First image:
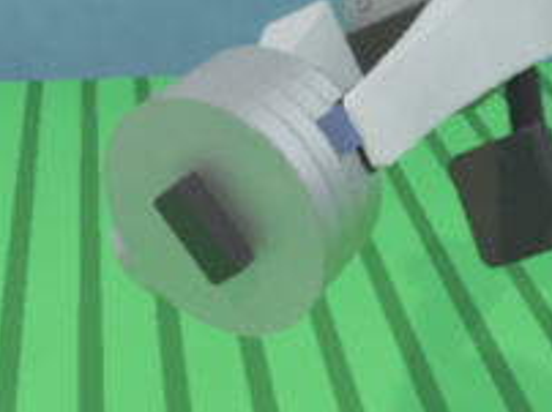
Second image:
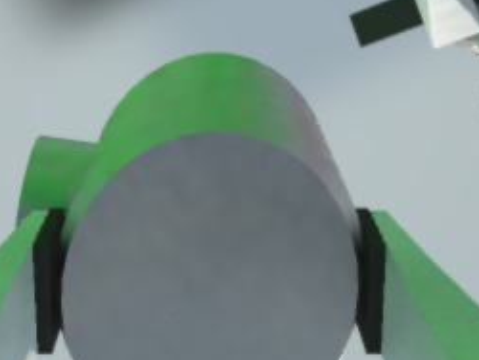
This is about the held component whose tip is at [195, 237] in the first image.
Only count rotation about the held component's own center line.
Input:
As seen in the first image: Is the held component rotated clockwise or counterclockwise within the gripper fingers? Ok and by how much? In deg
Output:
Counterclockwise, 8 deg
